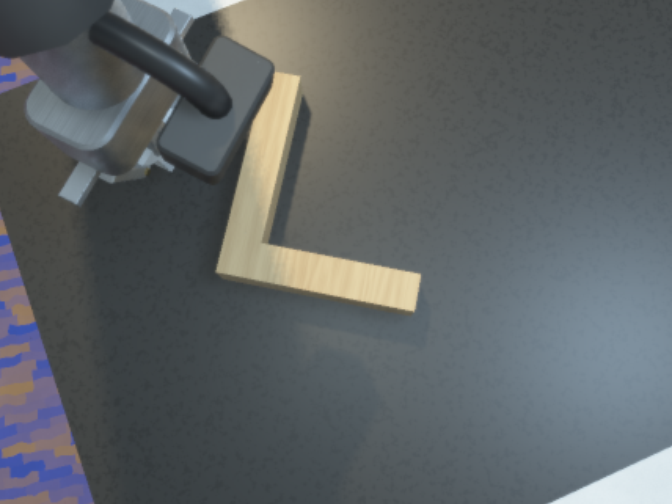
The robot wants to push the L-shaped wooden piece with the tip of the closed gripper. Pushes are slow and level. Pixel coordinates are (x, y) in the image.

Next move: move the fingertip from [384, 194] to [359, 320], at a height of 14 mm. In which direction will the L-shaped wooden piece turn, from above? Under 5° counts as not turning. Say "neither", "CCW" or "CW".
CW
